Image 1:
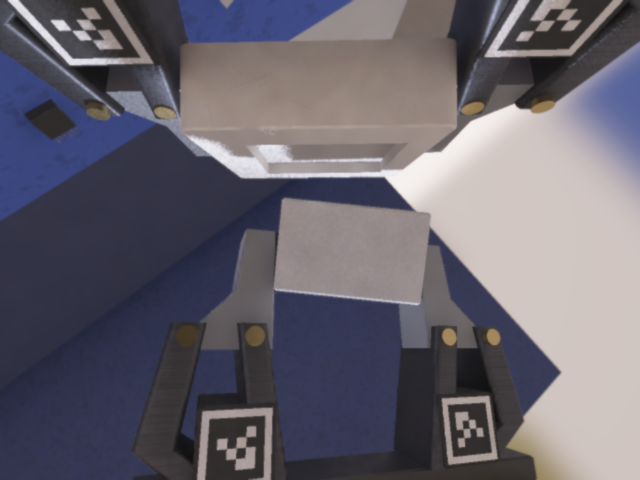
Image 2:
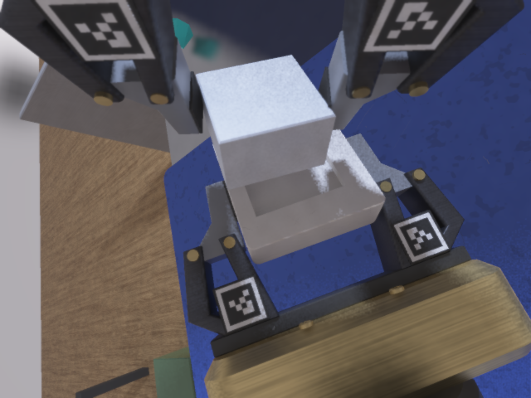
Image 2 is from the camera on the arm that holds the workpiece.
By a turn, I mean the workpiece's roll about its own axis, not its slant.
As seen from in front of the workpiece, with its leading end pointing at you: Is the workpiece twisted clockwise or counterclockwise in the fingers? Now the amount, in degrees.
Clockwise, 17°
